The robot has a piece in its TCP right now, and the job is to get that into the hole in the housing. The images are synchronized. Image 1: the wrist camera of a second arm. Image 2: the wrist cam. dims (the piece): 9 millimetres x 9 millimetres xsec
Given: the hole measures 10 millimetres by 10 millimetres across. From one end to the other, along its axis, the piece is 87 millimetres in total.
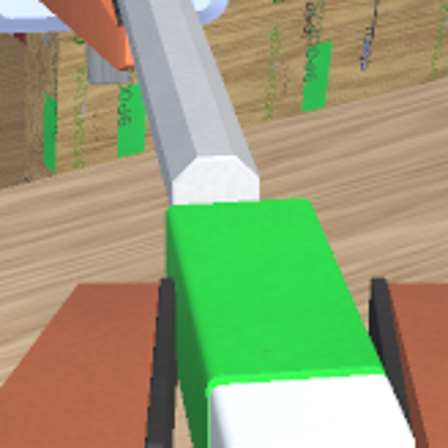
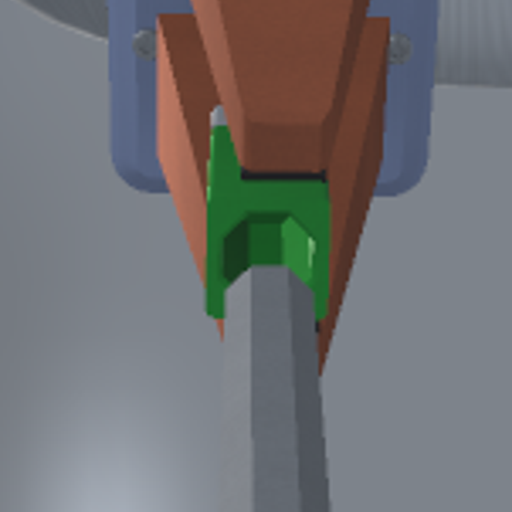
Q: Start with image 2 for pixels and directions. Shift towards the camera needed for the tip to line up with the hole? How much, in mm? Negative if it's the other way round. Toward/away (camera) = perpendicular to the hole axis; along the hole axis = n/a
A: 0.0
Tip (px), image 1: [216, 198]
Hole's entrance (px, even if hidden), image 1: [238, 268]
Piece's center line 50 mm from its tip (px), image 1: [167, 43]
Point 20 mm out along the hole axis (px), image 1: [212, 185]
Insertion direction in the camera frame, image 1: [0.14, 0.48, -0.86]
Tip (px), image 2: [268, 307]
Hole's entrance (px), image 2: [267, 259]
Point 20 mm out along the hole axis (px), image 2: [269, 318]
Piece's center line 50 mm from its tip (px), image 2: [273, 501]
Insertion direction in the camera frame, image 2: [0.00, -0.49, 0.87]
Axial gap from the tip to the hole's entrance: 16.6 mm
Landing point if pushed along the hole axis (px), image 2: [267, 259]
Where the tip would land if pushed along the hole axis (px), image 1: [238, 268]
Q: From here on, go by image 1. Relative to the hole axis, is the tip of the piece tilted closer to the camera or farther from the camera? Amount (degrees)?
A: 0 degrees
